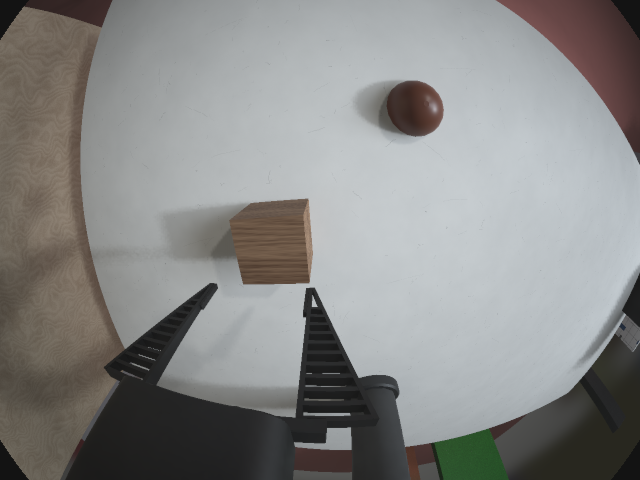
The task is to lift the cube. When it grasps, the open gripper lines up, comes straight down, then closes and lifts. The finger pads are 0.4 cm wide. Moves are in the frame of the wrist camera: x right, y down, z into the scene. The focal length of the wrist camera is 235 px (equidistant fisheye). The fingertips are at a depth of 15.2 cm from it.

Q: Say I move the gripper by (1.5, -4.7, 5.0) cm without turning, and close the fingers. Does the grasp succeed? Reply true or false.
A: false

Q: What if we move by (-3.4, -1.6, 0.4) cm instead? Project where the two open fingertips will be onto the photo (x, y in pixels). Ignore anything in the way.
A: (180, 261) and (256, 264)

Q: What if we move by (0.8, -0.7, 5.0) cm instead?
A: (248, 267) and (318, 269)
